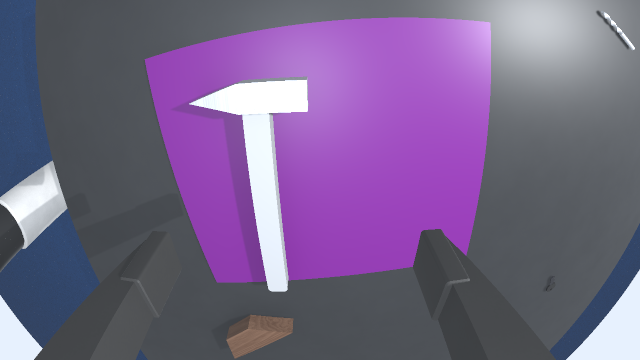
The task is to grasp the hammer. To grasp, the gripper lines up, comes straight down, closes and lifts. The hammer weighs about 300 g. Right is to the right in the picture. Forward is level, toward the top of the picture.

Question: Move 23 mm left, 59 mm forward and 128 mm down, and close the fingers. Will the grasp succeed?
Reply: No
